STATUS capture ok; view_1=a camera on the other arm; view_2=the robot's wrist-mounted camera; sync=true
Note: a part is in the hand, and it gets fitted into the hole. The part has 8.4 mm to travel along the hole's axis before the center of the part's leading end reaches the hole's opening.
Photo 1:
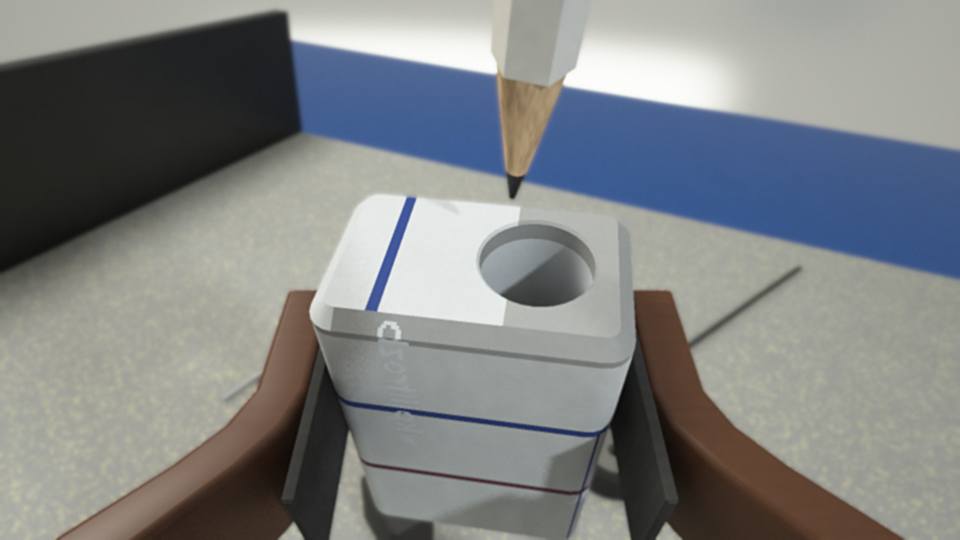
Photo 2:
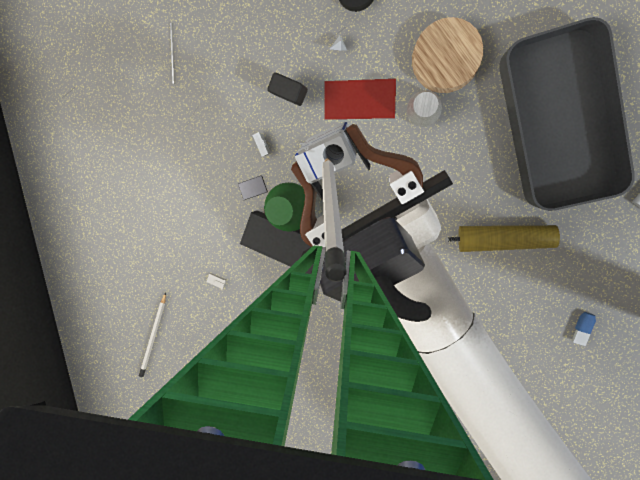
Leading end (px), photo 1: (512, 196)
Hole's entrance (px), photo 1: (537, 260)
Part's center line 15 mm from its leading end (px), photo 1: (530, 76)
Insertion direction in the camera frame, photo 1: [0.00, 0.69, 0.72]
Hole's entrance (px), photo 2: (333, 154)
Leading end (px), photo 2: (327, 158)
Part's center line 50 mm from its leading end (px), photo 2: (329, 184)
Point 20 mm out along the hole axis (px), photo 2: (330, 161)
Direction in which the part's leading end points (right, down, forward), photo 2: [-0.01, -0.46, 0.89]
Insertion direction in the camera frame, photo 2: [0.12, -0.39, 0.91]
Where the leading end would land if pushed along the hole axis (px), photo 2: (328, 155)
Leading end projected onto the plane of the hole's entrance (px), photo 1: (509, 252)
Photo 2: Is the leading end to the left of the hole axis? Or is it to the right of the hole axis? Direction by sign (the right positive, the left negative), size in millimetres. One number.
-3.4
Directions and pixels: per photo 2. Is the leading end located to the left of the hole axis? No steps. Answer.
Yes
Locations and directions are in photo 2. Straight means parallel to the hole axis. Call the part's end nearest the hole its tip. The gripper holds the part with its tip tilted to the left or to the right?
The tip is tilted to the left.
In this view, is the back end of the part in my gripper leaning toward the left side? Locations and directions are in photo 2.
No
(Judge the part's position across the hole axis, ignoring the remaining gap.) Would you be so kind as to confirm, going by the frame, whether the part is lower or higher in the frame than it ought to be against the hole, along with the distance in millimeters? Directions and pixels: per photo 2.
Lower, 0.7 mm
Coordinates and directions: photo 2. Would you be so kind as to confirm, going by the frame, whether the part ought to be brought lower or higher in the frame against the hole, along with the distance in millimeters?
Higher, 0.7 mm
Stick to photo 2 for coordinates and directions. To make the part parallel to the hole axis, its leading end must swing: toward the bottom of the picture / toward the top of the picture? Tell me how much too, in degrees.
Down, 4 deg
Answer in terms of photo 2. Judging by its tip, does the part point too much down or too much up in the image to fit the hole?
up
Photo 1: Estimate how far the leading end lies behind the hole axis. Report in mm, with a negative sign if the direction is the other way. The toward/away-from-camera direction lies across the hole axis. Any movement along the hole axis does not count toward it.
1.0
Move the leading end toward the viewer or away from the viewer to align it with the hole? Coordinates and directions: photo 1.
Toward
